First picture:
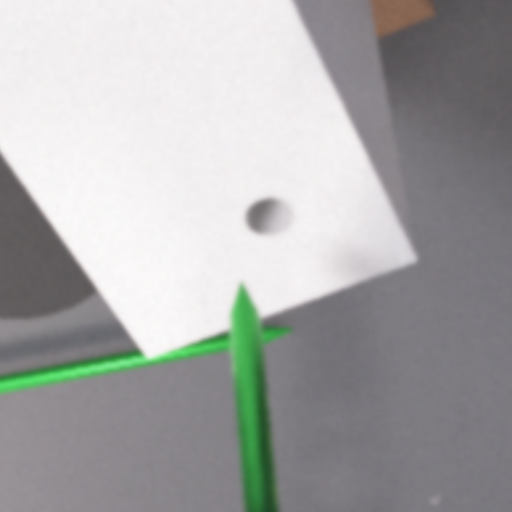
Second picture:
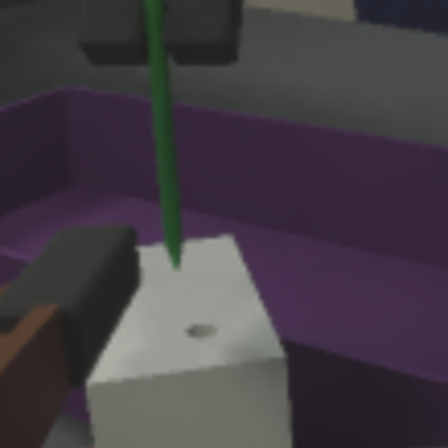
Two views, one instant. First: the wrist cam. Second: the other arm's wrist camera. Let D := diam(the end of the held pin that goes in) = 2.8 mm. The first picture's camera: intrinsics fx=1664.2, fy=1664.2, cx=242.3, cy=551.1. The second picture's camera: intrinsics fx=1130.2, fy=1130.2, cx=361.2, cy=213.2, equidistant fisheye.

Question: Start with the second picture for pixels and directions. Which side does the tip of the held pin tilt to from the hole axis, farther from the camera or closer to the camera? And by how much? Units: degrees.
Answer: 0°
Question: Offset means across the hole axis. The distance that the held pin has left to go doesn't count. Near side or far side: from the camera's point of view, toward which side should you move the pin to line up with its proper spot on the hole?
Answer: Near side
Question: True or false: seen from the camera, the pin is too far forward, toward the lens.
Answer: False
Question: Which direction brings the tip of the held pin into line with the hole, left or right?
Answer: Right
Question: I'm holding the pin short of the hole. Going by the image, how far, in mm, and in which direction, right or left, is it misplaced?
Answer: 2.8 mm, left
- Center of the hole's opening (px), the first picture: [269, 217]
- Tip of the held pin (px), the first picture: [241, 281]
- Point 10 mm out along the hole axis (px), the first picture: [277, 291]
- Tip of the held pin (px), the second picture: [176, 271]
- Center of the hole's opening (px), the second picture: [201, 330]
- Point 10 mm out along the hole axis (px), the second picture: [195, 270]
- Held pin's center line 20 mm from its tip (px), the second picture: [165, 143]
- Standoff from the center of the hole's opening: 9.3 mm
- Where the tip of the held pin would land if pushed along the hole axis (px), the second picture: [182, 327]
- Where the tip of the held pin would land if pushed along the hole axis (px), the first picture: [235, 212]
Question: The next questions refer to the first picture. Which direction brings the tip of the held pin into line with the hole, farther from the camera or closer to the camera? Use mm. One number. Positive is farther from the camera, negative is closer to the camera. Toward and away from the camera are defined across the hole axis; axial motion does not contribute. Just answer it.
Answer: 1.0
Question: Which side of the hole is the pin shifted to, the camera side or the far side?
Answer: The camera side, 1.0 mm.
